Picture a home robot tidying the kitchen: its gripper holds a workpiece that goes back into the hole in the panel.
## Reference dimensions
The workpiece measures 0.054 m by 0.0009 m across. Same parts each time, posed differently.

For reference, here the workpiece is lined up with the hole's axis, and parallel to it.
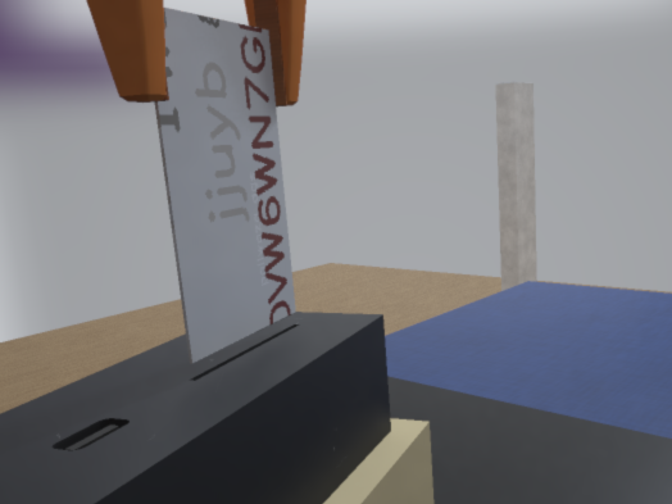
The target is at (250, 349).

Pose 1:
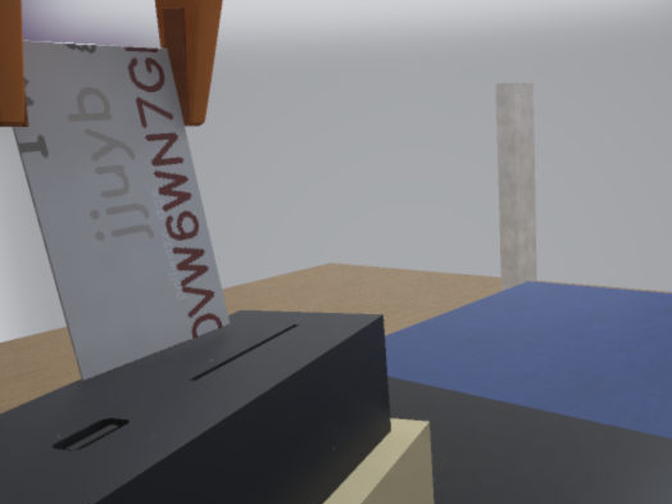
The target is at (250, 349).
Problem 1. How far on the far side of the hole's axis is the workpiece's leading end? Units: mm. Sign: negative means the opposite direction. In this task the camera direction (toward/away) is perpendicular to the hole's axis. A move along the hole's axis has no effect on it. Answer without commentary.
9.1
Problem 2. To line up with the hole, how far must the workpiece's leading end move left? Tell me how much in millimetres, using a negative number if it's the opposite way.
-24.1
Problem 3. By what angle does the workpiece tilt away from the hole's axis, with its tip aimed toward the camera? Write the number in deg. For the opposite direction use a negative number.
4
